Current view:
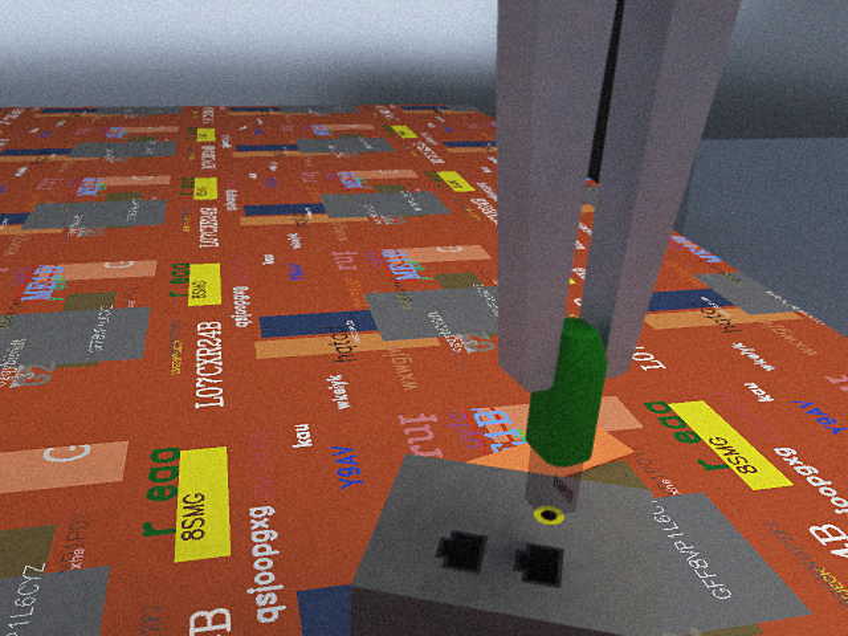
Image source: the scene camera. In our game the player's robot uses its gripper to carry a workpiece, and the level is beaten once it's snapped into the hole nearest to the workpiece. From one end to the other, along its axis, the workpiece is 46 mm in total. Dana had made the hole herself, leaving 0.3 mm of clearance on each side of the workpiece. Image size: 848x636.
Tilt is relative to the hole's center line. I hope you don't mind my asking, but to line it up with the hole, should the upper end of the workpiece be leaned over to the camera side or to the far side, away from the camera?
Far side

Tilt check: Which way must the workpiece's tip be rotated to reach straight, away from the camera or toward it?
The tip must be rotated 2° toward the camera.

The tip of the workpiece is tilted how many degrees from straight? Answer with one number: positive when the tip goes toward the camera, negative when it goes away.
-2°

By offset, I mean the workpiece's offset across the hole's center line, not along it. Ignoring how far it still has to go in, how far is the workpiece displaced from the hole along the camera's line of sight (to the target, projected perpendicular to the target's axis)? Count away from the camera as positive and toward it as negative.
+5.6 mm

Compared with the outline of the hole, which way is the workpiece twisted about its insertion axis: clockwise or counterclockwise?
It's twisted counterclockwise.

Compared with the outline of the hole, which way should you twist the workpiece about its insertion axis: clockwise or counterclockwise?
Twist it clockwise.
